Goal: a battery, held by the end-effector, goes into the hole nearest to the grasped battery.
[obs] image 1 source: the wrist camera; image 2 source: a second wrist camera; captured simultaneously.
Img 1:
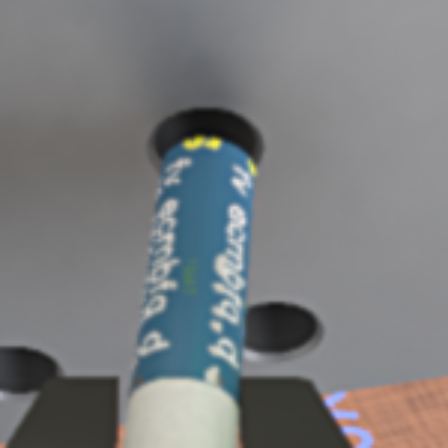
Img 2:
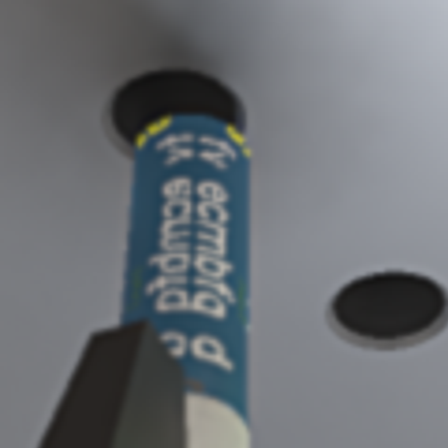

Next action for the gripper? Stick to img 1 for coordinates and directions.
Swing the battery's back end 5 degrees right, pivoting on its tip. Shift the battery 1.7 mm away from the camera. Then guide it straight in.
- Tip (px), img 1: (208, 169)
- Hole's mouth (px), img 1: (205, 148)
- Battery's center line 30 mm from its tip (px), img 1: (184, 398)
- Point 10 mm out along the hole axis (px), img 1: (206, 214)
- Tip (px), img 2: (191, 156)
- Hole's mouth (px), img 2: (174, 120)
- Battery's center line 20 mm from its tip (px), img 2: (184, 323)
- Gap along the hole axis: 4.9 mm
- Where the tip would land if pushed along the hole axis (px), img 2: (191, 117)
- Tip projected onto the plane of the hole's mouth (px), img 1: (207, 138)
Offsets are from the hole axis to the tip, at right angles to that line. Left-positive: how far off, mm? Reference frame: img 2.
-1.7 mm
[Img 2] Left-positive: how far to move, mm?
1.7 mm
